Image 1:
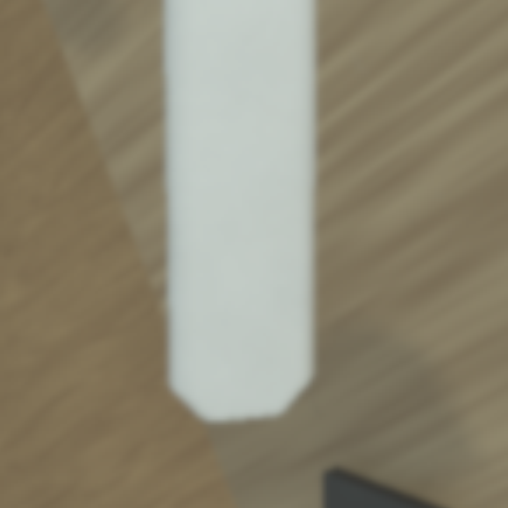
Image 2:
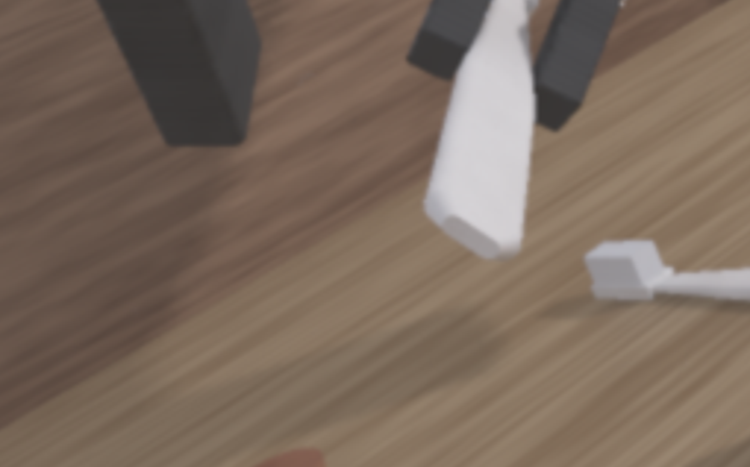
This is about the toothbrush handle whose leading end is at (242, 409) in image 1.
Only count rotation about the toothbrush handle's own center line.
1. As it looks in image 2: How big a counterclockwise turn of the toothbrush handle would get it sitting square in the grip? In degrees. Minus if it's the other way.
10

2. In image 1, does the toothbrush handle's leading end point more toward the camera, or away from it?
away
